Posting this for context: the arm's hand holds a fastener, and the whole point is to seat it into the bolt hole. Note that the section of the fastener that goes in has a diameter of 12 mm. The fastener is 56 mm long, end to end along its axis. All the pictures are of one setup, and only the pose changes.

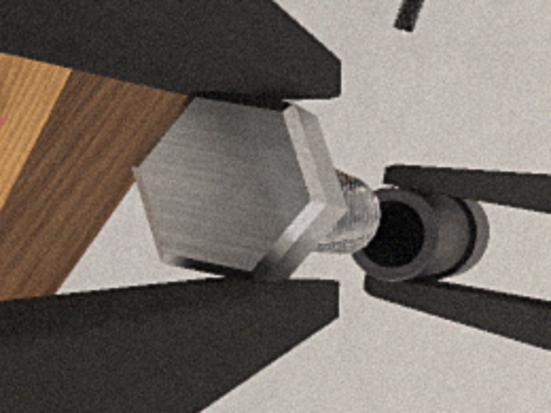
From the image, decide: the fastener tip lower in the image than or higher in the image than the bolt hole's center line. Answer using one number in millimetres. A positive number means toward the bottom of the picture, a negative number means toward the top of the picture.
-3

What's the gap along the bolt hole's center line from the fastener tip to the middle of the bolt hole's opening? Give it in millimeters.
Can't tell exactly when looking along the axis: roughly 33 to 55 mm. A side view would settle it.

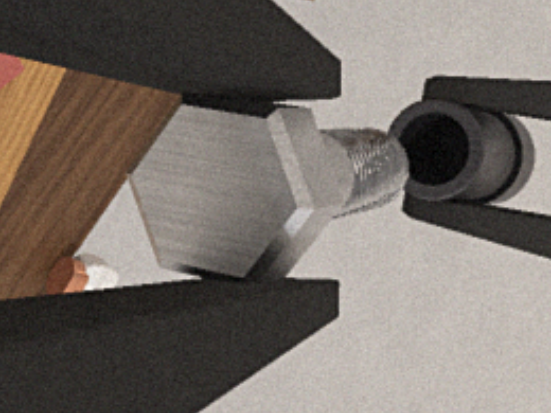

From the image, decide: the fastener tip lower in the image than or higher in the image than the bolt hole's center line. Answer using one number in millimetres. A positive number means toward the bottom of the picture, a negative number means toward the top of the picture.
+4

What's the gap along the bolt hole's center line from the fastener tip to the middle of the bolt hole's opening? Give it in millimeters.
Can't tell exactly when looking along the axis: roughly 22 to 43 mm. A side view would settle it.

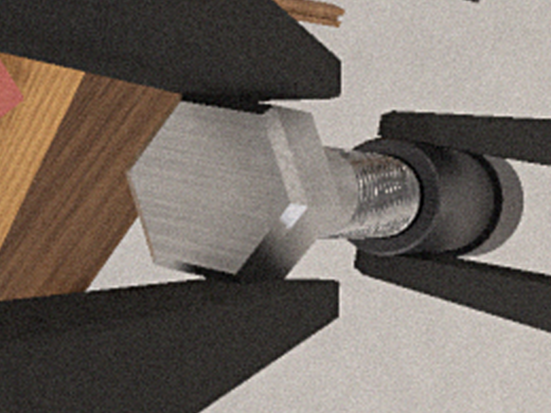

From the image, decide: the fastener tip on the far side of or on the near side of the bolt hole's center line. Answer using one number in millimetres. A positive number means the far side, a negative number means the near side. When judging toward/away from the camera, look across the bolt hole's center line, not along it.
0

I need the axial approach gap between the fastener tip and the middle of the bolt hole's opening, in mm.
0 mm

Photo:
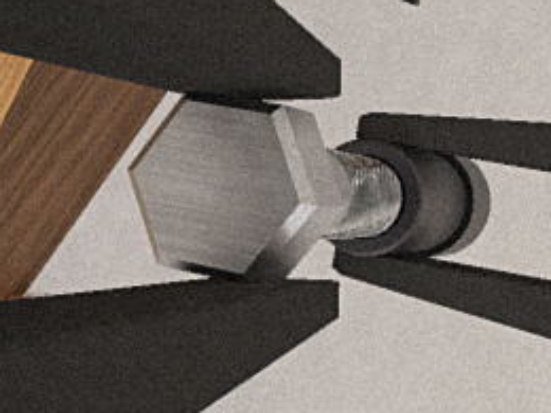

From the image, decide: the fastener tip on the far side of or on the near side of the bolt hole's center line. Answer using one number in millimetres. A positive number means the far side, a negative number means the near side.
0

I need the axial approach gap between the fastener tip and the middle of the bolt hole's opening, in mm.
0 mm
